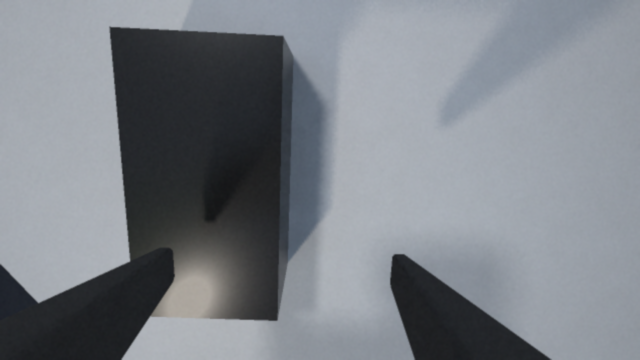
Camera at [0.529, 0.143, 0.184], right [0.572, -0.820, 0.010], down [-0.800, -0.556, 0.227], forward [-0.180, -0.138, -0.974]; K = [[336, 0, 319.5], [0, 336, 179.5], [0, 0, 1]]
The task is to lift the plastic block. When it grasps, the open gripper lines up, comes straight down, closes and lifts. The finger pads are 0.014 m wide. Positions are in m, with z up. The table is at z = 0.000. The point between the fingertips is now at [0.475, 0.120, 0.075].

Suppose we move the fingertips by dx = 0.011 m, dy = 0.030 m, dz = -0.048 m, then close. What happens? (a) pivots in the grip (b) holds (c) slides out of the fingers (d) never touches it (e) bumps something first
e

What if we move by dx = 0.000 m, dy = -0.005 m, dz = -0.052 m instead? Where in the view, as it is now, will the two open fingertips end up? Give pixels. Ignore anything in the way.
[225, 221] and [377, 225]

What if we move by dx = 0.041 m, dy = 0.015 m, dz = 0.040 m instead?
[128, 169] and [493, 181]

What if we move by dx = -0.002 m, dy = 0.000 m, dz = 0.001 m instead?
[168, 270] and [387, 276]

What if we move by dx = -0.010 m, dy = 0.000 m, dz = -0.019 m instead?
[181, 259] and [366, 264]

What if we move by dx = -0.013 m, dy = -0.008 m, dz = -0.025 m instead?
[198, 269] and [374, 273]

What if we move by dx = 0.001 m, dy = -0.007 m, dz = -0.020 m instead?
[208, 247] and [394, 252]

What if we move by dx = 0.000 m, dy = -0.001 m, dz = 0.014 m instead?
[156, 286] and [402, 292]
